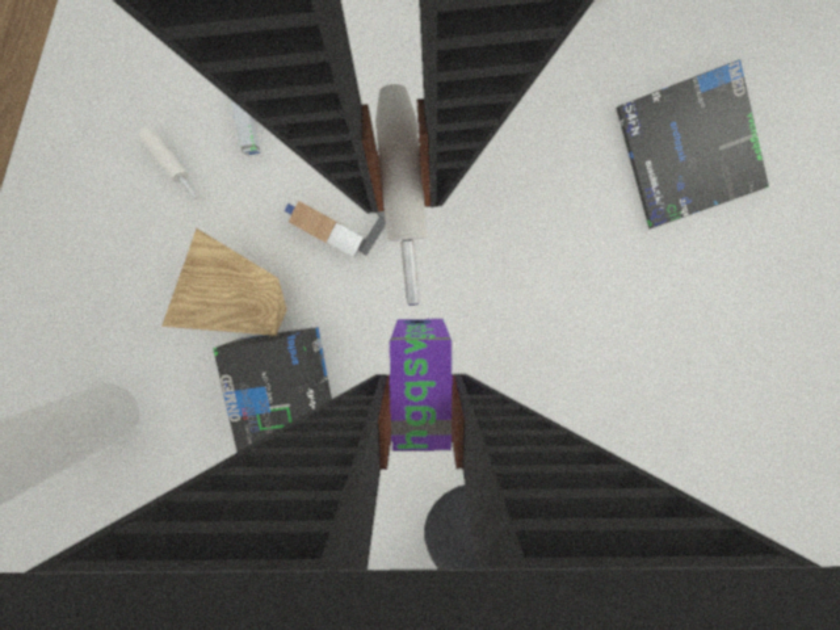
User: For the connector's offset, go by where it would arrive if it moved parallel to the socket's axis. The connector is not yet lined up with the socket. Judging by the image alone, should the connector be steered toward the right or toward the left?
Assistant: Toward the right
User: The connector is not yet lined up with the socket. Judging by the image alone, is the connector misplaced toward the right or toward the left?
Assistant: Toward the left
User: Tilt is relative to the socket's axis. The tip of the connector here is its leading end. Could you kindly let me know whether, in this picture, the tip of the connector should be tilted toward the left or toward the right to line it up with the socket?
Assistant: The tip should be tilted toward the left.
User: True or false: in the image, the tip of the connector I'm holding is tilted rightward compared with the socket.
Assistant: True
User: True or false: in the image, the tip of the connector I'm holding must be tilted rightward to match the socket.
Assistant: False
